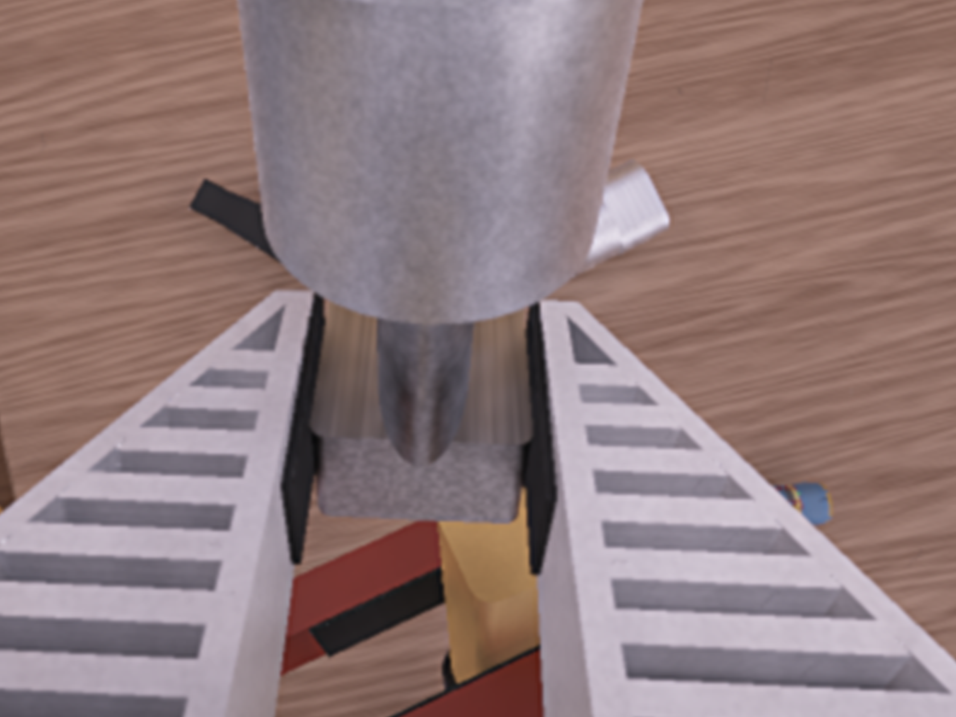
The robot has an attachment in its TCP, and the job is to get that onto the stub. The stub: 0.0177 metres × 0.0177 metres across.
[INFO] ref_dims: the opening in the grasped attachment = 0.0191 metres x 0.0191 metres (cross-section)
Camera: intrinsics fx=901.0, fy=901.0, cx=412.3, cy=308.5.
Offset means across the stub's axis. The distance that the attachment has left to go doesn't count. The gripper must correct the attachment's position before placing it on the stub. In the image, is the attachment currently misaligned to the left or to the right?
To the left

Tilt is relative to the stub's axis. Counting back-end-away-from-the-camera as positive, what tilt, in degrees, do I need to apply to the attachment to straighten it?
-3 degrees

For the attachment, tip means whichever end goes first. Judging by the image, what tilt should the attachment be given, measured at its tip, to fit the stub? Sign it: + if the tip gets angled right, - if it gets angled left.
5°

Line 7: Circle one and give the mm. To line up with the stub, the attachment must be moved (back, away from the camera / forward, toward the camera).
Back, away from the camera, 4.4 mm

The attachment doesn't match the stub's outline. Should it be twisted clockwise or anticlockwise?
anticlockwise
